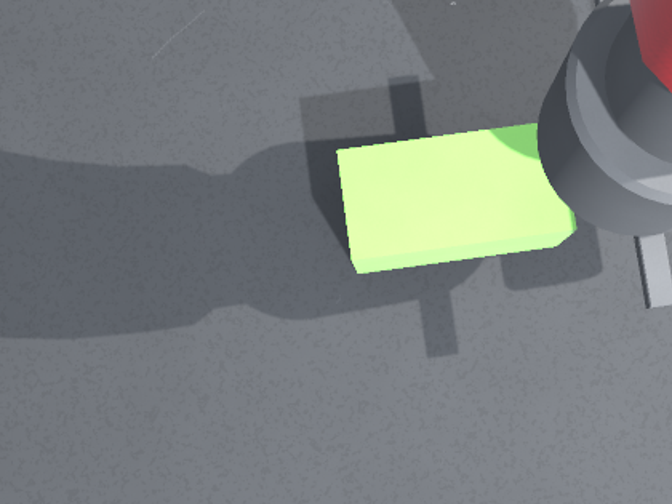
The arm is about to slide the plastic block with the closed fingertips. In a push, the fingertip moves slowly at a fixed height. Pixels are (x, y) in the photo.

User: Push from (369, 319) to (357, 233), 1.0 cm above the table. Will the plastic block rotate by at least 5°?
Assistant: Yes
